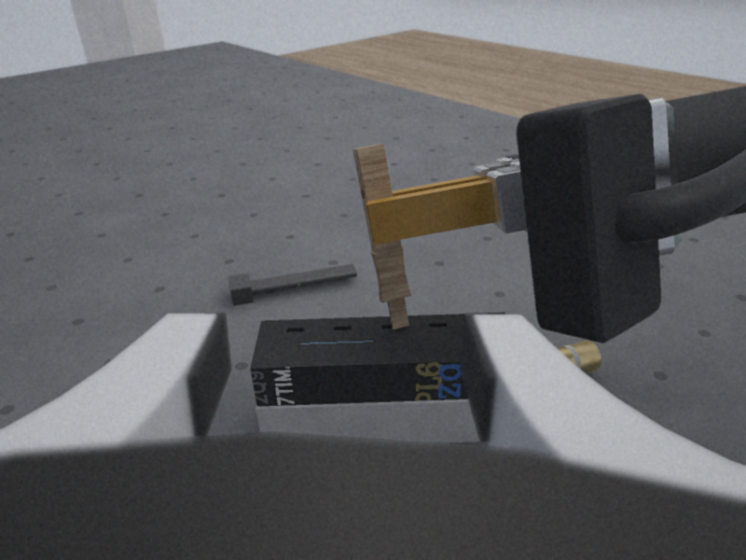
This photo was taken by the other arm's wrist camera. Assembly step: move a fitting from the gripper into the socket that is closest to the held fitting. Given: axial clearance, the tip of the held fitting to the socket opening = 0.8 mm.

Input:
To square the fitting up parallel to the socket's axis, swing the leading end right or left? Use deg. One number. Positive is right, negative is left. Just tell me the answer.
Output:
-10

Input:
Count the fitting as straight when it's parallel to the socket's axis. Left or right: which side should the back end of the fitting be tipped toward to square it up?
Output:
Right

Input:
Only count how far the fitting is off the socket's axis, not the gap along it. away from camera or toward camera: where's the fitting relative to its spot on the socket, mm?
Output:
toward camera, 1.5 mm

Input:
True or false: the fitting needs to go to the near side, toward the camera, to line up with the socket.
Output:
False

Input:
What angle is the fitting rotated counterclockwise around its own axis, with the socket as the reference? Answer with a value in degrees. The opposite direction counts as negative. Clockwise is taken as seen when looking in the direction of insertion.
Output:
14

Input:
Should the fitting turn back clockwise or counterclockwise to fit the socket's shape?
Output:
clockwise

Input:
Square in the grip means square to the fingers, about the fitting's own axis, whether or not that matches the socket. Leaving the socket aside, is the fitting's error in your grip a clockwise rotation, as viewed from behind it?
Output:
No

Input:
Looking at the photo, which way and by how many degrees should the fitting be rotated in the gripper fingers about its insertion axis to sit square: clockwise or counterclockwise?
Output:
clockwise, 14°

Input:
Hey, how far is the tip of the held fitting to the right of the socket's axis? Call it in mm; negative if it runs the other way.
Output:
4.7

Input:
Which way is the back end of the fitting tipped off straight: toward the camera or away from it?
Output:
The back end is tipped away from the camera.

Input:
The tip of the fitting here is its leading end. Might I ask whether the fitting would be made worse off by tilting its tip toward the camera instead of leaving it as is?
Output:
Yes

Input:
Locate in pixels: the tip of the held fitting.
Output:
(400, 326)

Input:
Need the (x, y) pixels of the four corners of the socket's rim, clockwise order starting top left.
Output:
(381, 324), (399, 324), (399, 327), (382, 328)

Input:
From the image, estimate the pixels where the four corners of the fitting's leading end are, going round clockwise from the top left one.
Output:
(392, 328), (407, 324), (409, 325), (393, 329)

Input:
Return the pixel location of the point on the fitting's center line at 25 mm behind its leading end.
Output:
(391, 275)

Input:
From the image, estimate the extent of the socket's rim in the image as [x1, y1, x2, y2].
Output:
[381, 324, 399, 328]

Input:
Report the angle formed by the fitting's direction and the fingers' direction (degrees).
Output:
90

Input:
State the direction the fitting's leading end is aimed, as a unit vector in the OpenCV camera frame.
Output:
[0.18, 0.95, 0.24]

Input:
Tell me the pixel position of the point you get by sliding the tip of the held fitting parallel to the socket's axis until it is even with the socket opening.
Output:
(400, 328)
